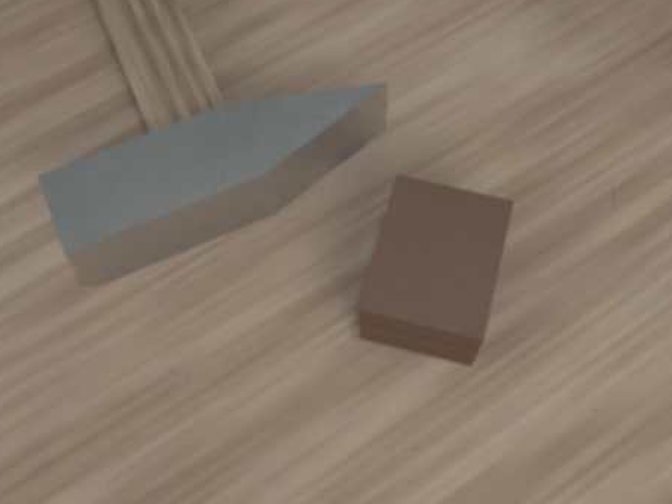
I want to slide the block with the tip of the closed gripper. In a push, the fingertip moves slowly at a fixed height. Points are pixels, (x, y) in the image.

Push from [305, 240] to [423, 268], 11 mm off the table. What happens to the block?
It slides along with almost no turn.

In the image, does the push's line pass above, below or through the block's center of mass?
Through it

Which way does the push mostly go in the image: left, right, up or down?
right
